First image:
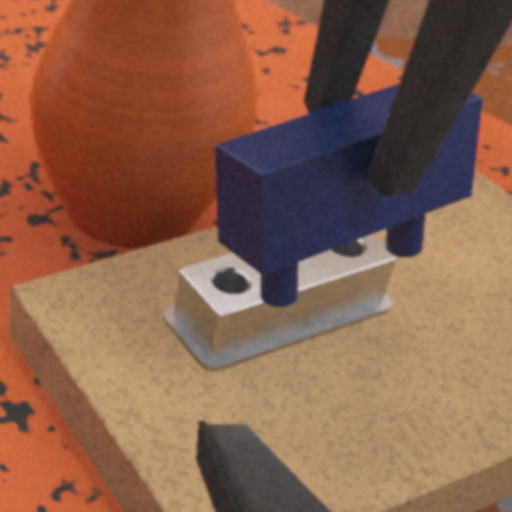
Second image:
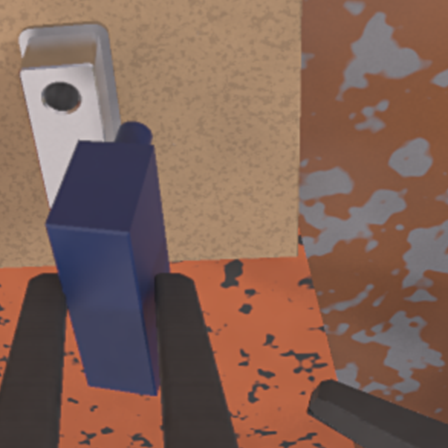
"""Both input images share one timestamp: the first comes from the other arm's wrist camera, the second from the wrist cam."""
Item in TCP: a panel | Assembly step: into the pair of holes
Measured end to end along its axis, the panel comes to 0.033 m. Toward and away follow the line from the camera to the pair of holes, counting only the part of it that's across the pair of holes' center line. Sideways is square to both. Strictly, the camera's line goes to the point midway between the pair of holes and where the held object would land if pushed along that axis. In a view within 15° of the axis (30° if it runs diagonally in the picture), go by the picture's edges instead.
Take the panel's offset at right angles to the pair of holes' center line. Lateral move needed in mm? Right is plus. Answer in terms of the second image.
-16 mm

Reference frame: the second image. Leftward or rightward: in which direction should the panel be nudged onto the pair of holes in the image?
Leftward

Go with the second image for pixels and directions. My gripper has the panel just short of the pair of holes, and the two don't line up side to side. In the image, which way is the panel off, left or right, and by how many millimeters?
Right, 16 mm

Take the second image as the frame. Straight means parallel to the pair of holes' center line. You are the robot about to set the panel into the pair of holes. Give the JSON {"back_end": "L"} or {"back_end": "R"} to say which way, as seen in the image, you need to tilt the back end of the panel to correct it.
{"back_end": "R"}

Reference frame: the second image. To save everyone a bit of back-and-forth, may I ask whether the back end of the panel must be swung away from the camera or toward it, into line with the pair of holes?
Toward

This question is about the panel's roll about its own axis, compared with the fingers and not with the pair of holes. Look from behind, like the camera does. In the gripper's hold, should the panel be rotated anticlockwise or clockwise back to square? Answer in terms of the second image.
It should be rotated clockwise by 8 degrees.

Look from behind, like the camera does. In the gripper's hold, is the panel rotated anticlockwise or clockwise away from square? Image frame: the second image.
It's rotated anticlockwise by 8 degrees.

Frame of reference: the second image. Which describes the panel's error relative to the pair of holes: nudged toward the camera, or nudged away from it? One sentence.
It's nudged toward the camera.

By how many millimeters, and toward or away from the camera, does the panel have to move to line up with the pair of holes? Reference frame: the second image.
2 mm away from the camera.

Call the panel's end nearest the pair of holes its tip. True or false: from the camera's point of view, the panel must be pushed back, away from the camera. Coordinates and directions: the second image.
True
